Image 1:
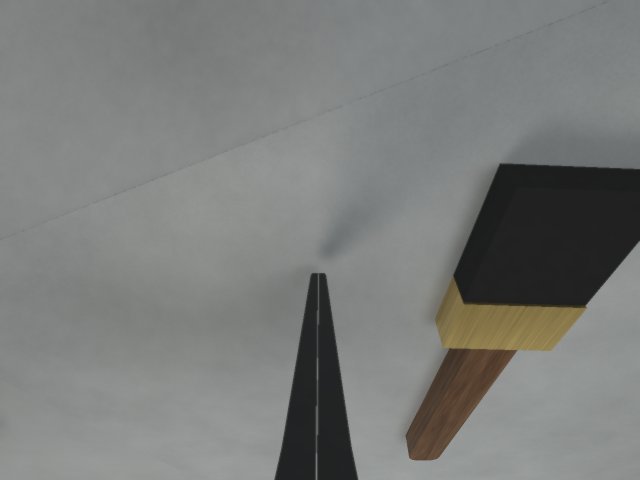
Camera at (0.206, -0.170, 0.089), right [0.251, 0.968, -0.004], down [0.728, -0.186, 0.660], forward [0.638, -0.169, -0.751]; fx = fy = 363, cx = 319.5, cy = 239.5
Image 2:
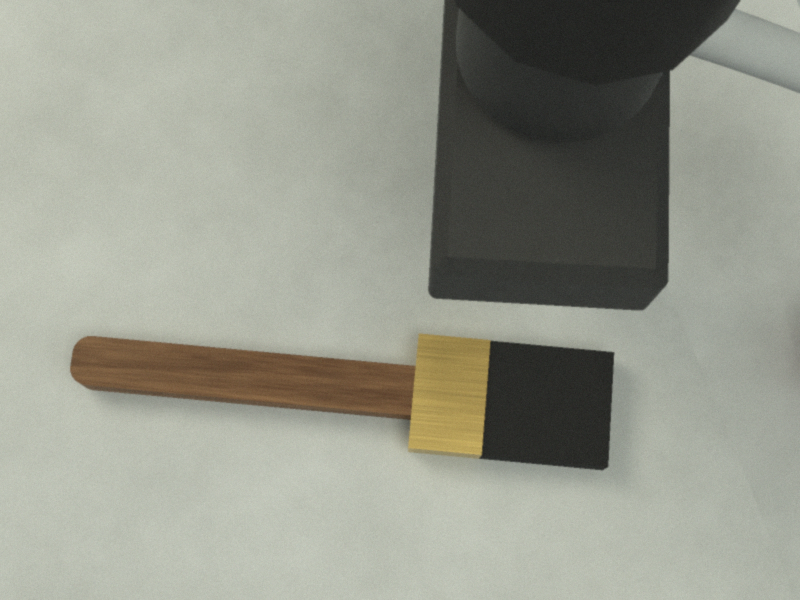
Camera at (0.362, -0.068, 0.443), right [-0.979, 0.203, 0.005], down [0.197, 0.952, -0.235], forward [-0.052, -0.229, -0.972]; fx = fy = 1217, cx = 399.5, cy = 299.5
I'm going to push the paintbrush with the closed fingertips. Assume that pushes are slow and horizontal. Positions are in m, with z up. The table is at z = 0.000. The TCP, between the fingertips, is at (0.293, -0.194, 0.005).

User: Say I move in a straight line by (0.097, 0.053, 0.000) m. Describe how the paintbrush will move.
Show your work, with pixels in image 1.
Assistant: The push goes from (318, 276) to (475, 391).
In image 1, it goes mostly right.
The center of mass is at (484, 344).
The push's line passes below the center of mass.
Pushing right, below the center of mass, turns it counterclockwise.
Answer: It slides, and turns counterclockwise by about 15° (seen from above).
